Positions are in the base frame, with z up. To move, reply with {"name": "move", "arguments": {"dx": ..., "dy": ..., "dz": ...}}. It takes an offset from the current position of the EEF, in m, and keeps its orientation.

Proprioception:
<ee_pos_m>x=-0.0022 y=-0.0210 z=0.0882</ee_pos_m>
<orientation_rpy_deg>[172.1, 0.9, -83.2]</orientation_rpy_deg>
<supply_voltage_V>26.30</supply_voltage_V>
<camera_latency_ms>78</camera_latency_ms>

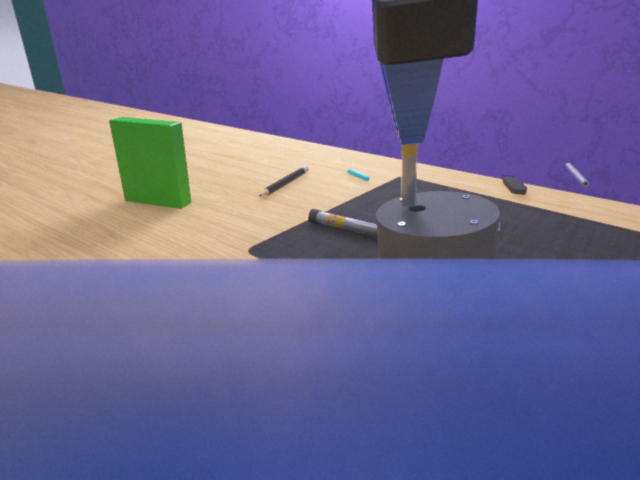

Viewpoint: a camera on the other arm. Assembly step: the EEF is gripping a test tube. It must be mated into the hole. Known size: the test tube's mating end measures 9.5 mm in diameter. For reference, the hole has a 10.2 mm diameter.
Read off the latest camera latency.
78 ms
